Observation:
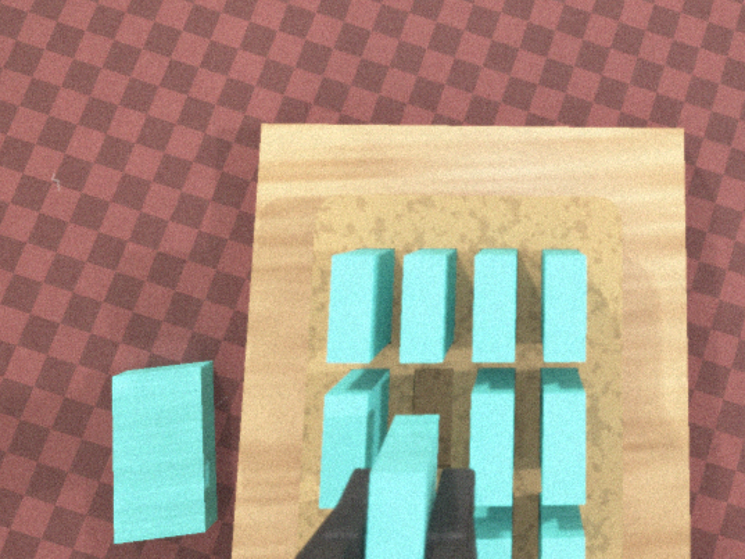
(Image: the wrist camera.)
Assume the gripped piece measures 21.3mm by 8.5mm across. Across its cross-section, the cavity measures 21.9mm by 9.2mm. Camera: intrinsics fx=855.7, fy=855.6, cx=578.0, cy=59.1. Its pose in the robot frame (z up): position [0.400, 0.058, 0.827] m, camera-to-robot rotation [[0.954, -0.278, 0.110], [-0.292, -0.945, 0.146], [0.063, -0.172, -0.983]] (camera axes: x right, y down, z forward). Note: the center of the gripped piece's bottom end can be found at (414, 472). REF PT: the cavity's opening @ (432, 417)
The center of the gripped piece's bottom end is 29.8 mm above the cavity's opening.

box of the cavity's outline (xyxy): [410, 368, 453, 468]
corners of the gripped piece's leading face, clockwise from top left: (395, 415), (438, 414), (434, 529), (389, 530)
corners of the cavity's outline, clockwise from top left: (414, 368), (453, 368), (450, 467), (410, 468)
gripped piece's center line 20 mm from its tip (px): (405, 506)
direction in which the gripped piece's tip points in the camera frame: [-0.11, 0.17, 0.98]
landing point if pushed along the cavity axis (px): (430, 433)
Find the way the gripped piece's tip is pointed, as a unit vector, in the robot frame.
[-0.04, 0.01, -1.00]
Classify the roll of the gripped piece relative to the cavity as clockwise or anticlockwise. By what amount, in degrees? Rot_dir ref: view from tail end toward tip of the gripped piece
1 degree clockwise
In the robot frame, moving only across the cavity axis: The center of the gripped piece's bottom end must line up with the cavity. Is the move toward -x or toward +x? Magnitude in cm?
0.12 cm +x
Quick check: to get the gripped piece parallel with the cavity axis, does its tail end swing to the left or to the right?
left
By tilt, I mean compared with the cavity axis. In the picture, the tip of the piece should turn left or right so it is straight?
right
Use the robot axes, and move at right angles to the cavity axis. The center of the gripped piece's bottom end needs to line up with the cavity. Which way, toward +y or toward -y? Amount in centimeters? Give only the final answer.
0.32 cm +y
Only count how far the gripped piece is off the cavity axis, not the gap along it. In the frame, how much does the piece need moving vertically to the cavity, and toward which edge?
3.4 mm, toward the top edge
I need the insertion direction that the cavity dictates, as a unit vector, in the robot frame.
[0.00, 0.00, -1.00]
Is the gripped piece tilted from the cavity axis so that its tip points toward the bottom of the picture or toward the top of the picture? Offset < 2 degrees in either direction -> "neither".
neither
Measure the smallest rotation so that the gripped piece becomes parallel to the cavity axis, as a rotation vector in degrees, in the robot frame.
[-1, -3, 0]
